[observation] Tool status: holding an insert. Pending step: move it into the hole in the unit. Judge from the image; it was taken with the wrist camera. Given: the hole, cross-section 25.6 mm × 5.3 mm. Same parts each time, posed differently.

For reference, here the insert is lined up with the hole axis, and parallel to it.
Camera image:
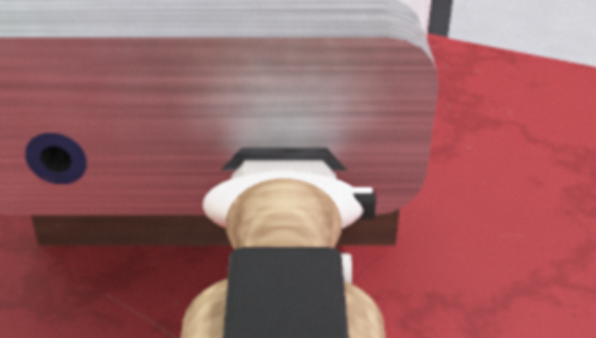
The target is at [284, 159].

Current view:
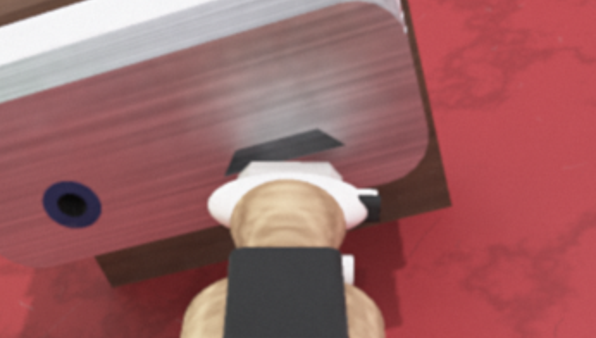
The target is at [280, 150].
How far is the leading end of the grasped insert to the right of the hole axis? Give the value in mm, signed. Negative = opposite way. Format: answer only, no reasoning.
2.0

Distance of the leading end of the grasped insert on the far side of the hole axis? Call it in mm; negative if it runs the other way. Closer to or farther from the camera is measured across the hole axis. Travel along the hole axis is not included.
2.2

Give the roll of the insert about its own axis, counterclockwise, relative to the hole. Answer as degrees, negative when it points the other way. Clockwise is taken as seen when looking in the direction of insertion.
-17

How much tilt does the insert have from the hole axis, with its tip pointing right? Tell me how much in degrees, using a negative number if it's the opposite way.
1

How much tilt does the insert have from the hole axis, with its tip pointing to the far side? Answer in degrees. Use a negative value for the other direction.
0
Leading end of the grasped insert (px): [290, 168]
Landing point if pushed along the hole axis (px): [290, 160]
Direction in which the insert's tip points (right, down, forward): [0.03, -0.63, 0.78]

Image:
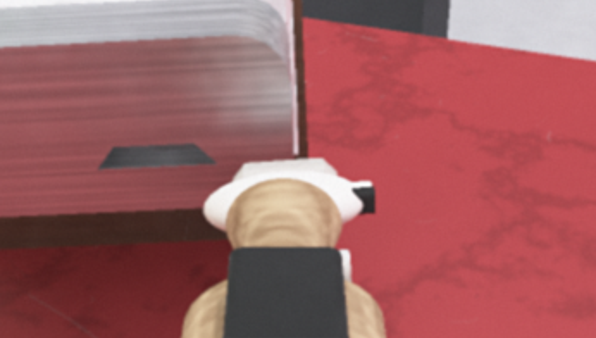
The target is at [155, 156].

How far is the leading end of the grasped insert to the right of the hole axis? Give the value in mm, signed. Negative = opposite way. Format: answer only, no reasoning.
25.8

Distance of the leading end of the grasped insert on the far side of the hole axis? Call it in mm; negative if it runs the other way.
-7.7

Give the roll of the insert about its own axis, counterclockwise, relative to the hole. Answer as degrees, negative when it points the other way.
2

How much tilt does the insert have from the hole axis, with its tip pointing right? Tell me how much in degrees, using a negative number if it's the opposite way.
0

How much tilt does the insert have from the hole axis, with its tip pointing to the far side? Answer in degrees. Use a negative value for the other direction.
0
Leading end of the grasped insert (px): [284, 166]
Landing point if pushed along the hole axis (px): [284, 141]
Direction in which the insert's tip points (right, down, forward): [0.00, -0.63, 0.78]

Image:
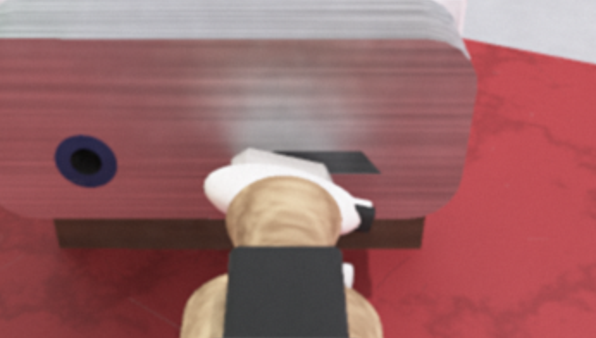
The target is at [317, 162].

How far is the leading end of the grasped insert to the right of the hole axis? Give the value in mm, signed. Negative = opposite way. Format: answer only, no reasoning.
-6.4

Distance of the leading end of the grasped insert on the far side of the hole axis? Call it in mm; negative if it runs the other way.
-0.4

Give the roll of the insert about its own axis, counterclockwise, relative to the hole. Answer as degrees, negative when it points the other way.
-14

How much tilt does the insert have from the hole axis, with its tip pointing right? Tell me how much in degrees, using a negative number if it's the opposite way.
0

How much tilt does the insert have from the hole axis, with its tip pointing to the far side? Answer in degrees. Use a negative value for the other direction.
-1
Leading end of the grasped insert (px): [284, 162]
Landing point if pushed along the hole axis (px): [284, 161]
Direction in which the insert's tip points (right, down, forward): [0.00, -0.65, 0.76]

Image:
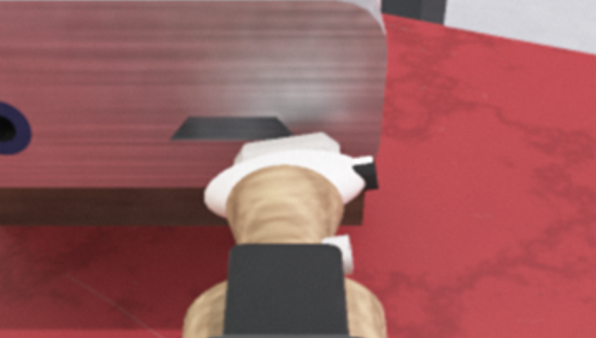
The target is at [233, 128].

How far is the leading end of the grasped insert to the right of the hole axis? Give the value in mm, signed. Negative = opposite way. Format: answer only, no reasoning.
10.1

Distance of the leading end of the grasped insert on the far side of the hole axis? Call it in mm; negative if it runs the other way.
0.6

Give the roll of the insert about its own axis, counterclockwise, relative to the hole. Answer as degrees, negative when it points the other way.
10

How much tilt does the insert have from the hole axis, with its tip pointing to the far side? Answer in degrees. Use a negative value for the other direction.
-6
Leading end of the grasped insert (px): [285, 143]
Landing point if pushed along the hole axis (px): [285, 134]
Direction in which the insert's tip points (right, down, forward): [0.00, -0.70, 0.71]

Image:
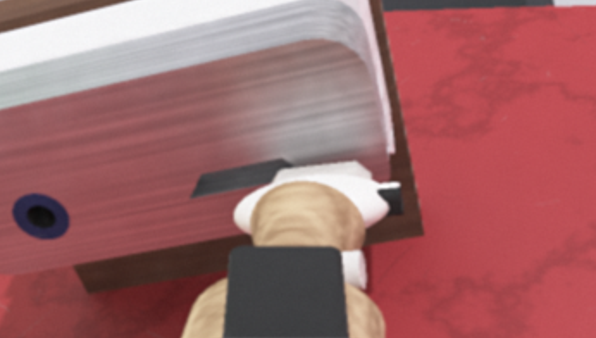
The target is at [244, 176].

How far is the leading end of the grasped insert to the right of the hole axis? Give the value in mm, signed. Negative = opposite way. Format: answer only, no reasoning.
14.6

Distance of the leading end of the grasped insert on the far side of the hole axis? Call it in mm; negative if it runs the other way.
-4.4

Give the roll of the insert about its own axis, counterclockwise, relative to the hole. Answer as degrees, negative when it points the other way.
-2

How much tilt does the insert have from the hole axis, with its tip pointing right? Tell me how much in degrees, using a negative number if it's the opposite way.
6

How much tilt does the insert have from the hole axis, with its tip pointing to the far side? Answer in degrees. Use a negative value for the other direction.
0
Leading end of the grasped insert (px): [319, 171]
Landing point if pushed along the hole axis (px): [319, 165]
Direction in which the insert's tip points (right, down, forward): [0.15, -0.61, 0.78]

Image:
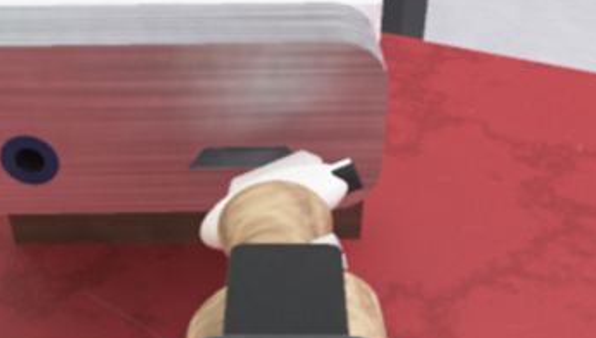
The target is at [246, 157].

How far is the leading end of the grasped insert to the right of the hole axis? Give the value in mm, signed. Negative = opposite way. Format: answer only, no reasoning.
4.9

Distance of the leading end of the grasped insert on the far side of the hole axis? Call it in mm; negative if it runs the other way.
-4.1

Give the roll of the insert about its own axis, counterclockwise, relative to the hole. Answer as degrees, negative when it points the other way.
24

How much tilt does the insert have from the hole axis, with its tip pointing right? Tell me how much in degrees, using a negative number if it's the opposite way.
-2

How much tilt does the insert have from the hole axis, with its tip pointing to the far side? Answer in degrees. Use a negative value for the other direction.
1
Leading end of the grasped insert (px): [270, 170]
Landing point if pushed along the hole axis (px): [269, 140]
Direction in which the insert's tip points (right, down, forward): [-0.06, -0.62, 0.78]

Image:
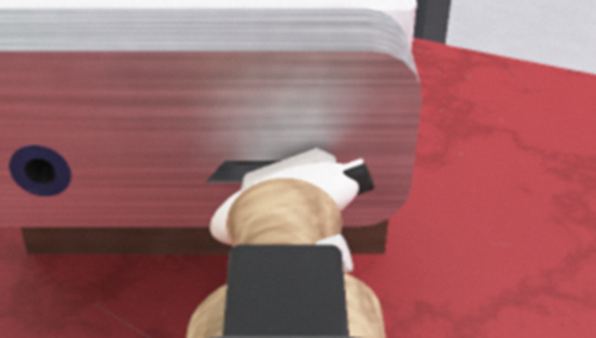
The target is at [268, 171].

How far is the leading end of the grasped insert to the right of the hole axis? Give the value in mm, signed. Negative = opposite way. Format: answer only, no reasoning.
3.1

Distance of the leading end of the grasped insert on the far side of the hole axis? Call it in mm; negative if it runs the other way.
-1.9

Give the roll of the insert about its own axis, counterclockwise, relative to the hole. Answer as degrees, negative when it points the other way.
23

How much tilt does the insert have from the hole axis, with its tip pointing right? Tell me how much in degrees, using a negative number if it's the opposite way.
0

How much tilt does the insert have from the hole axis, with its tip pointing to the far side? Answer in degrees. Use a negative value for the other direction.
0
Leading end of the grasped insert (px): [284, 166]
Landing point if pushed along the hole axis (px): [284, 163]
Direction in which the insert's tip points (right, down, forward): [0.00, -0.63, 0.78]
